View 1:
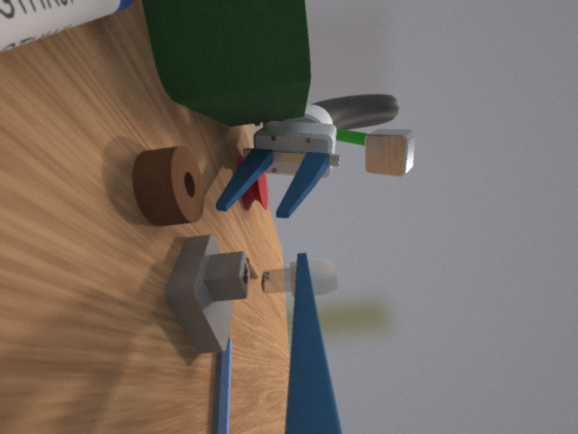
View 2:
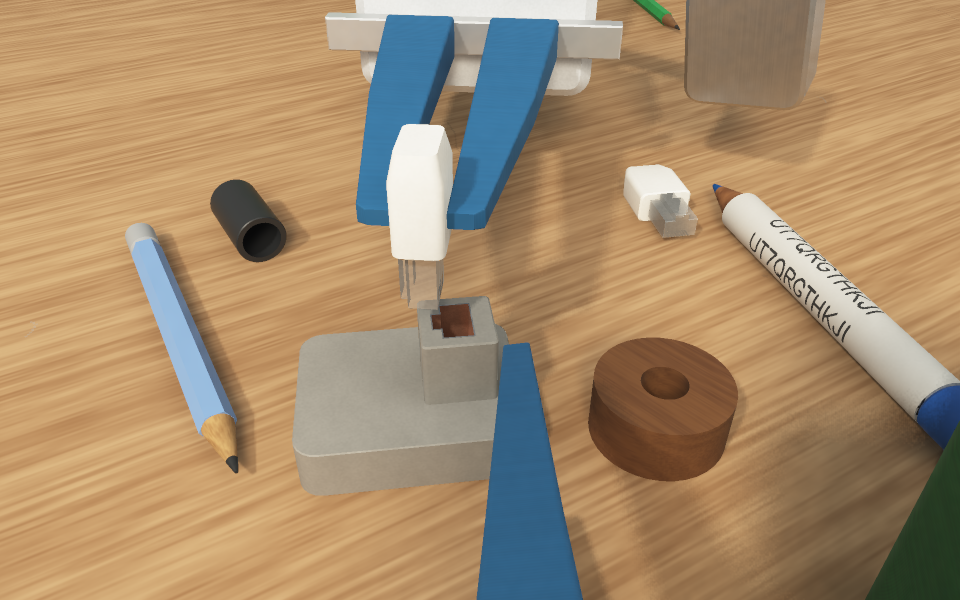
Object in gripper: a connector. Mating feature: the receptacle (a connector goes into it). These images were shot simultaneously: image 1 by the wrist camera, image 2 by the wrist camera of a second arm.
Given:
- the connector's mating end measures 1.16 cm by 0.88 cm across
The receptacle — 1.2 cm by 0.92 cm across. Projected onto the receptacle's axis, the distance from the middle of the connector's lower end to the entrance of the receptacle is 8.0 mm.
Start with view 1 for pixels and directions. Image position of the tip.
(262, 282)
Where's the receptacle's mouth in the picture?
(245, 274)
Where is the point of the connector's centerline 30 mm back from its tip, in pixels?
(319, 276)
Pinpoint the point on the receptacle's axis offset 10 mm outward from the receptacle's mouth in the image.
(264, 272)
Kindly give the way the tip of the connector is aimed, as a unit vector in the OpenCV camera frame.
[-0.99, 0.12, 0.06]
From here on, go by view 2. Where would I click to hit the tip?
(426, 294)
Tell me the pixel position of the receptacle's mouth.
(456, 320)
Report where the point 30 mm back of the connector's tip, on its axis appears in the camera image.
(420, 176)
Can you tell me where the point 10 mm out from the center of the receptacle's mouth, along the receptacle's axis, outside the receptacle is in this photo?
(455, 285)
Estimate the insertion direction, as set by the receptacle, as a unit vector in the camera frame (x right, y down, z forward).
[0.00, 0.80, 0.60]
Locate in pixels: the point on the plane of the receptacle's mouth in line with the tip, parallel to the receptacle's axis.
(427, 321)
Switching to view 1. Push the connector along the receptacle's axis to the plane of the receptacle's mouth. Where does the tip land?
(248, 283)
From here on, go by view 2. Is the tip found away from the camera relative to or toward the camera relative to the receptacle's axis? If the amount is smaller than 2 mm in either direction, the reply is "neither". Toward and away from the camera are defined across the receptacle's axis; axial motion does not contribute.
neither
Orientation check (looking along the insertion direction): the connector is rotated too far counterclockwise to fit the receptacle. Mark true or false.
False
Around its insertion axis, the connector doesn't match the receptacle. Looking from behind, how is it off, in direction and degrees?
Clockwise by 12.4°
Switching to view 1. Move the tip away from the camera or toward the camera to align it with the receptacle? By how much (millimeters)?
Toward, 4.6 mm
